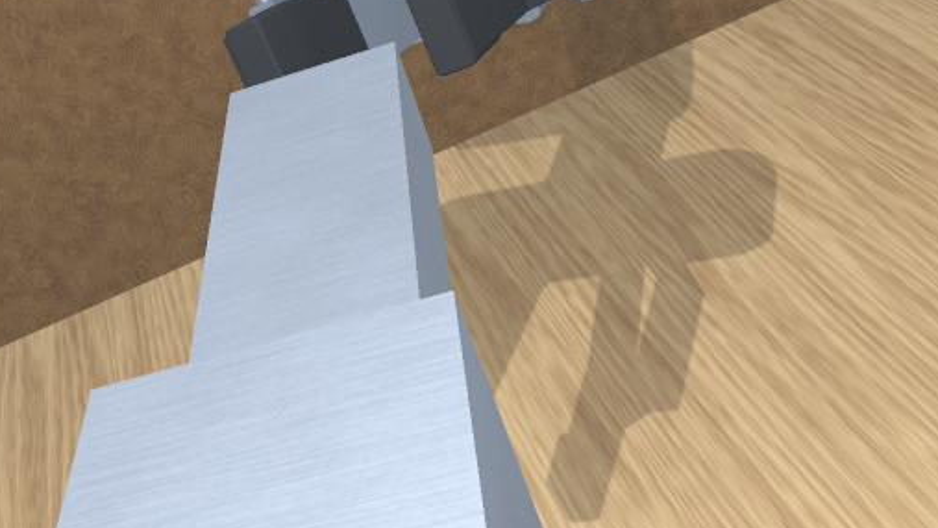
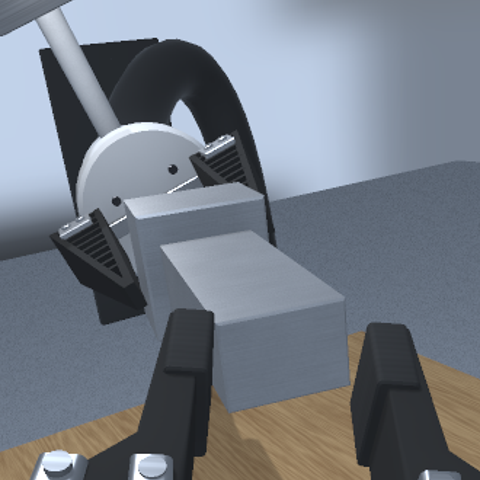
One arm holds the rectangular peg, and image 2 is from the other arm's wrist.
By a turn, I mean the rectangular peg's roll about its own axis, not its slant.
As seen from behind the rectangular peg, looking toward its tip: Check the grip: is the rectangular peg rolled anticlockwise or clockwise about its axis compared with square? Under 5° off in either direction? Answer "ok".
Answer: anticlockwise
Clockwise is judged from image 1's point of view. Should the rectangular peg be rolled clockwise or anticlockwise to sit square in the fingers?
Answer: clockwise
